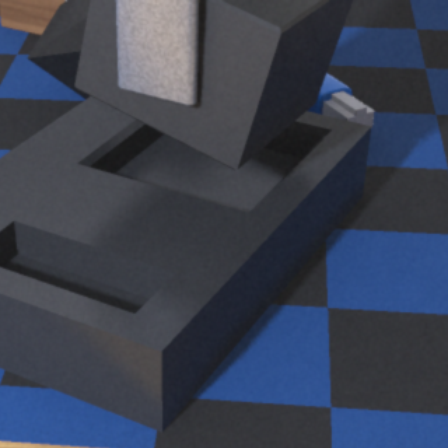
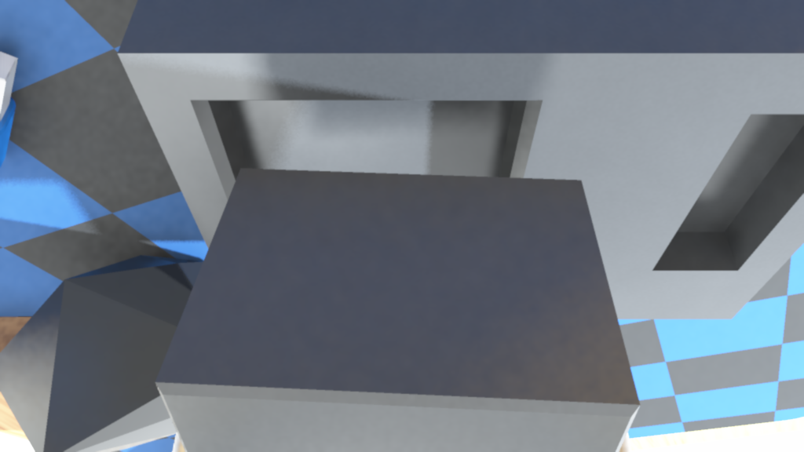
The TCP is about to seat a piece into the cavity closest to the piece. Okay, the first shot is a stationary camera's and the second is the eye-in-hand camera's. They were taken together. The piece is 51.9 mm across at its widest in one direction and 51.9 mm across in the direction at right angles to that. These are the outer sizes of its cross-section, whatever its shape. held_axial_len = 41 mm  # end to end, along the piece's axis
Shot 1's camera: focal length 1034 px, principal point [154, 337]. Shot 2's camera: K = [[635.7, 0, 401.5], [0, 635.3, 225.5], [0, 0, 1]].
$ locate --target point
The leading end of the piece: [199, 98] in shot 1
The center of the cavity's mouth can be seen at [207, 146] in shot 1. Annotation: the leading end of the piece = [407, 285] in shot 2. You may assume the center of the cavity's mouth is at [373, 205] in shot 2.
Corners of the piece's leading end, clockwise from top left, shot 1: [78, 89], [168, 37], [310, 106], [234, 170]
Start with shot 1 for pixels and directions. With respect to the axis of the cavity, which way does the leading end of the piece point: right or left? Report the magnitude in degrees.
13° left
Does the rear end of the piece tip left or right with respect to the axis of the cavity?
Right
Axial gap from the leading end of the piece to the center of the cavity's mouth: 18 mm
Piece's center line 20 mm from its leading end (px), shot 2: [402, 379]
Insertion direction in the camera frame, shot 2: [0.00, -0.82, 0.57]
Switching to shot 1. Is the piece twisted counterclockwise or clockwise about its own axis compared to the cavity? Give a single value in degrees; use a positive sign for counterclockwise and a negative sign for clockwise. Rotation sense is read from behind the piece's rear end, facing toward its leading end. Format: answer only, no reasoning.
0
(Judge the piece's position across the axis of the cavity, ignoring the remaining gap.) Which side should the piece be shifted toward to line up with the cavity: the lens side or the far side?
the far side
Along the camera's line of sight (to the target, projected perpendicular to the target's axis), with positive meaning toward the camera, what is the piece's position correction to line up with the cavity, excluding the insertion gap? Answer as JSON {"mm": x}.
{"mm": -6}
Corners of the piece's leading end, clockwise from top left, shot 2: [248, 169], [573, 180], [528, 374], [286, 363]
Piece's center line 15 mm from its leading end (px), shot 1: [212, 50]
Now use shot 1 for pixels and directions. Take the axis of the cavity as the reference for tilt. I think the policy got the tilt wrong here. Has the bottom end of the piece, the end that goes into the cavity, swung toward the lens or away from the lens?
away
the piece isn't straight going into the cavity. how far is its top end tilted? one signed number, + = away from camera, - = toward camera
-4°
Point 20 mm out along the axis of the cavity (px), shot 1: [209, 84]
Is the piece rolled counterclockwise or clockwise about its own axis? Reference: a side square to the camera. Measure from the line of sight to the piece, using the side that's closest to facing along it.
Clockwise
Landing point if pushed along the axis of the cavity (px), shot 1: [198, 156]
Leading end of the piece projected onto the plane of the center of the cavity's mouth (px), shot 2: [407, 204]
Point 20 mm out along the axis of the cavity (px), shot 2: [370, 294]
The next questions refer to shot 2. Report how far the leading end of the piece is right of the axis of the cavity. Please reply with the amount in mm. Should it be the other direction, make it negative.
7
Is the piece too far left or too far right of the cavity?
right
